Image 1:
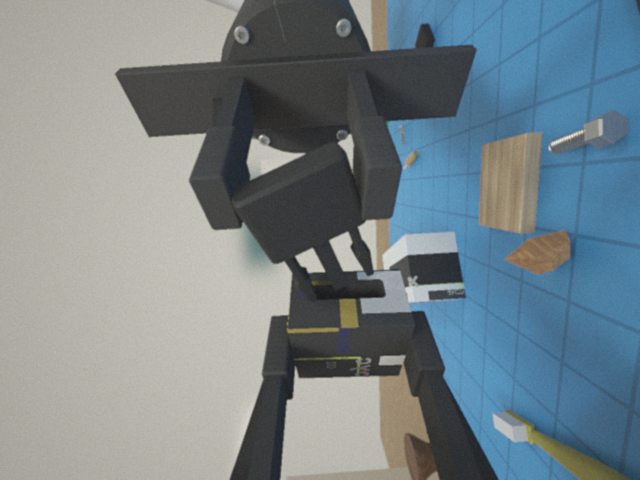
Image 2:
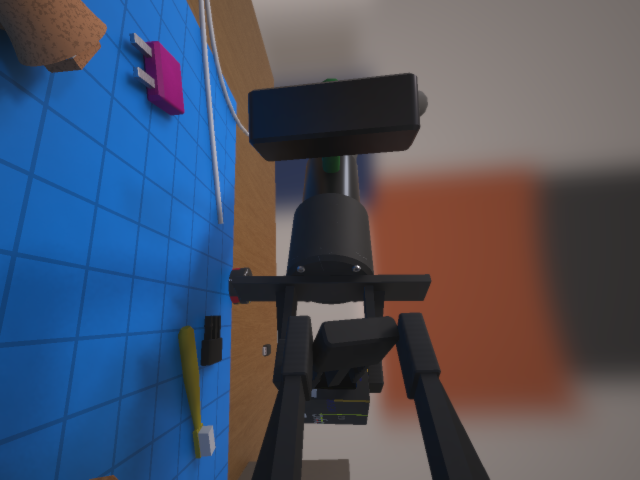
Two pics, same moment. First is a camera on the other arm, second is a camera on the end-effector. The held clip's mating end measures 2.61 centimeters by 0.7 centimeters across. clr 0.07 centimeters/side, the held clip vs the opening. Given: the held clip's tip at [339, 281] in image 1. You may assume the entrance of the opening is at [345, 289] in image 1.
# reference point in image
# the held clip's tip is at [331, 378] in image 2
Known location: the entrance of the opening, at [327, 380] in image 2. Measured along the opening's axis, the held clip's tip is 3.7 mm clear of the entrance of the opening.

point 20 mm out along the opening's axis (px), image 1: [346, 248]
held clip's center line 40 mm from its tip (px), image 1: [293, 187]
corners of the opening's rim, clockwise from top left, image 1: [306, 281], [382, 278], [386, 297], [305, 300]
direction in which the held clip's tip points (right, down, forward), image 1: [0.33, 0.68, 0.65]
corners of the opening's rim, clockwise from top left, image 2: [299, 370], [356, 371], [357, 389], [297, 388]
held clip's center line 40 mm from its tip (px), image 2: [358, 336]
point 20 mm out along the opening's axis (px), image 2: [325, 361]
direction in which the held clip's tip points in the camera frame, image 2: [-0.23, 0.70, 0.67]
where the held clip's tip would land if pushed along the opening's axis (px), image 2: [331, 381]
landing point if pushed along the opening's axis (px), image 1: [339, 287]

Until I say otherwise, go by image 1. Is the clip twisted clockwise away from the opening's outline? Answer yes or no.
No

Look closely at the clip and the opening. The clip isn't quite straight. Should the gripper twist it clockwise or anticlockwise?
clockwise

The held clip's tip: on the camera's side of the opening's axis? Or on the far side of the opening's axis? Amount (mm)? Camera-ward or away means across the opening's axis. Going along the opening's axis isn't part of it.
far side, 0.6 mm

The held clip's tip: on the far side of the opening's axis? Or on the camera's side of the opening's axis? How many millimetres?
far side, 0.6 mm

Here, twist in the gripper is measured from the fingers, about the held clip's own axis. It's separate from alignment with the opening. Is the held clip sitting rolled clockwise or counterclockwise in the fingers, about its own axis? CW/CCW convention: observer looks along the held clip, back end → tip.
counterclockwise

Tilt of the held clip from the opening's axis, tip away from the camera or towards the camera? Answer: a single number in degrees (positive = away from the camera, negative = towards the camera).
2

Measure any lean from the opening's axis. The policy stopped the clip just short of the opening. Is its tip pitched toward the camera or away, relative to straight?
Its tip is pitched away from the camera.

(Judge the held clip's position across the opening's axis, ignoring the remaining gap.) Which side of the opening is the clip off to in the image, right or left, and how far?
Left, 2.0 mm

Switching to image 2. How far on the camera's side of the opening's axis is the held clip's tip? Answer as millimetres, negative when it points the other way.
1.0
